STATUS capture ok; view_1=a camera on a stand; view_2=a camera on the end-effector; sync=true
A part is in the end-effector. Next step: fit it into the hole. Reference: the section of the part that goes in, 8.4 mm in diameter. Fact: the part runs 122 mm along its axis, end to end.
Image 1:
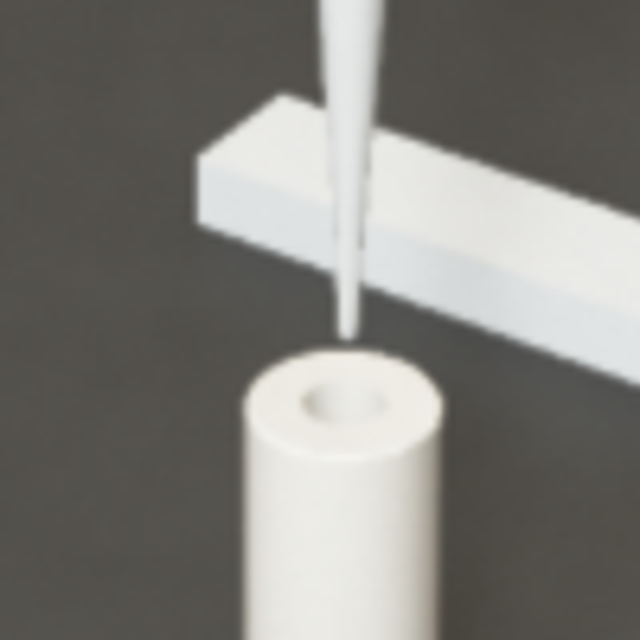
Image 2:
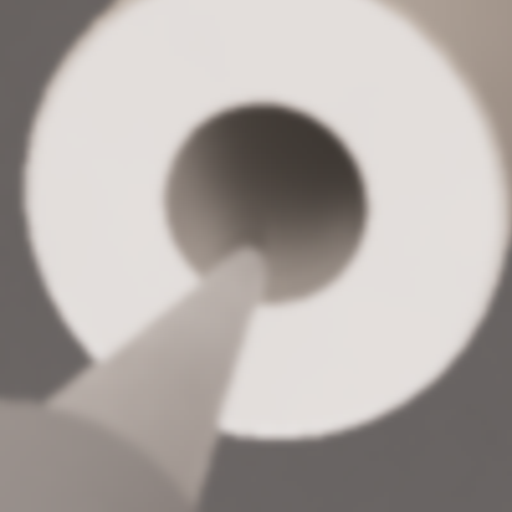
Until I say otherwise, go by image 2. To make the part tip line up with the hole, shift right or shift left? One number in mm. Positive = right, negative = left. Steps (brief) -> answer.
Tip at (247, 269), hole at (266, 204)
Gap along the axis ≈ 9.3 mm
Pushed straight in, it lands at (275, 220)
Its miss has a component of 8.6 px right
Scale that way ≈ 22.85 px/mm
Offset = 8.6 / 22.85 = 0.4 mm
So: -0.4
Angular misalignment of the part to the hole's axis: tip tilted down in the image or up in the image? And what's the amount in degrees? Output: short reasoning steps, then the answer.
Tip at (247, 269)
30 mm back along its center line: (136, 431)
If it were straight, that would be at (137, 464)
The difference has a component of 32.9 px up in the image
At about 27.34 px/mm, that's 32.9 / 27.34 = 1.2 mm
Its tail end leans asin(1.2 / 30) = 2° that way, so its tip points down in the image
So: 2 degrees down
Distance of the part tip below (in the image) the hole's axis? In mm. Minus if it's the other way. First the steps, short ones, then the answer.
Tip at (247, 269), hole at (266, 204)
Gap along the axis ≈ 9.3 mm
Pushed straight in, it lands at (275, 220)
Its miss has a component of 15.6 px down in the image
Scale that way ≈ 22.71 px/mm
Offset = 15.6 / 22.71 = 0.7 mm
So: 0.7
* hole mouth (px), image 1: (343, 402)
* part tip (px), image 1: (348, 333)
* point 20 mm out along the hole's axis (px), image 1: (345, 244)
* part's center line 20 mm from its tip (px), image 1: (350, 168)
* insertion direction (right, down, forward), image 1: [0.00, 0.81, 0.58]
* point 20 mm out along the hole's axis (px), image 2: (201, 315)
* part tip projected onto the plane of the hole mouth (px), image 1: (347, 406)
